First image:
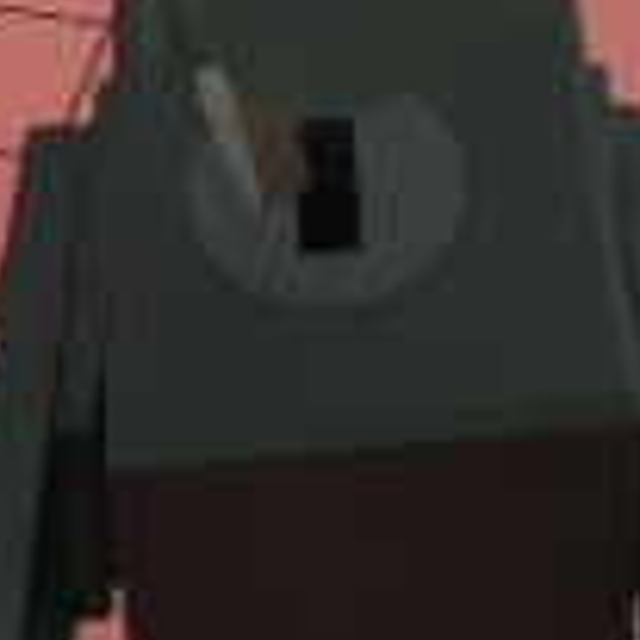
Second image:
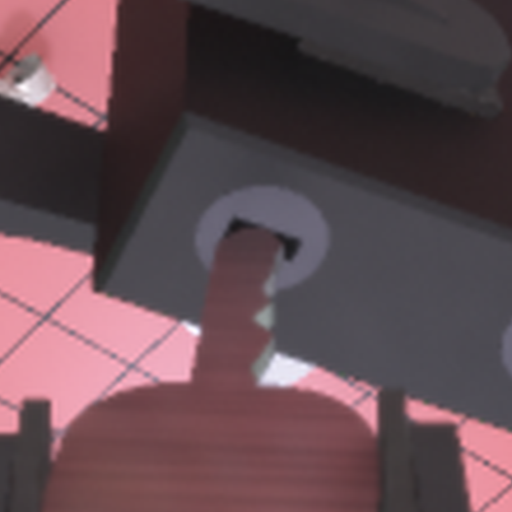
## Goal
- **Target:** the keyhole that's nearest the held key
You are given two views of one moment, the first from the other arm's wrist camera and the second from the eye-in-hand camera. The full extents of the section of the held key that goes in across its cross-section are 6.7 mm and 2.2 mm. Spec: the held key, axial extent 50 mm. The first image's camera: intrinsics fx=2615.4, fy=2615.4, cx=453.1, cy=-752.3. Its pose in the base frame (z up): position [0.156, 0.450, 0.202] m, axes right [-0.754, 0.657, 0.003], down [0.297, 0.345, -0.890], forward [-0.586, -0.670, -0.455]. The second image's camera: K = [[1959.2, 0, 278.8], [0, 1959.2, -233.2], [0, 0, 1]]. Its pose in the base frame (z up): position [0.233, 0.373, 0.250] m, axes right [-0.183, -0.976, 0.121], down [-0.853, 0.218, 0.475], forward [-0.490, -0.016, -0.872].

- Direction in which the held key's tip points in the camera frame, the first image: [0.09, 0.73, 0.68]
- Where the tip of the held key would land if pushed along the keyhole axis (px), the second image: x=255, y=209
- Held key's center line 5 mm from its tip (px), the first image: x=245, y=112
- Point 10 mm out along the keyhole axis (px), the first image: x=322, y=39
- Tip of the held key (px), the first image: x=261, y=169
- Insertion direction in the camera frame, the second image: [-0.02, -0.43, 0.90]
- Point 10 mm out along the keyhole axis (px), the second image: x=263, y=310
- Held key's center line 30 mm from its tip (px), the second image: x=224, y=430
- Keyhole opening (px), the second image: x=262, y=239
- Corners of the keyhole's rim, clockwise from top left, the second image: x=233, y=215, x=303, y=240, x=291, y=262, x=221, y=238
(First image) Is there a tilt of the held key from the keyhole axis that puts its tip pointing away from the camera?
Yes
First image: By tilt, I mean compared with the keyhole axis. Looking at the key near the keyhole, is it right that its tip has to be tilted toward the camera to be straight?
Yes
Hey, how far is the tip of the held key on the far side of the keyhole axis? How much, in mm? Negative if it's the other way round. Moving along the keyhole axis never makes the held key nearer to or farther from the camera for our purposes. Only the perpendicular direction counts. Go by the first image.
-2.1
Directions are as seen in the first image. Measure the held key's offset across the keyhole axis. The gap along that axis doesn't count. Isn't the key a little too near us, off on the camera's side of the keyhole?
Yes
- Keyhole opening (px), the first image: x=326, y=184
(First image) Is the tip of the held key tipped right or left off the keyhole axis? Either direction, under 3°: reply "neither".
Right
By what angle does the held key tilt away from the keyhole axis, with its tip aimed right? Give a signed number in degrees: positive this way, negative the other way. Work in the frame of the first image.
7
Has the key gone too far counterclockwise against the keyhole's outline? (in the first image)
Yes
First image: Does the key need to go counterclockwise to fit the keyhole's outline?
No
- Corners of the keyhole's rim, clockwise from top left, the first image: x=291, y=121, x=352, y=116, x=363, y=251, x=299, y=256
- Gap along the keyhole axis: 4.2 mm
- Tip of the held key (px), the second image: x=255, y=238
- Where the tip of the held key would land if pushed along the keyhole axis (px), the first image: x=264, y=228
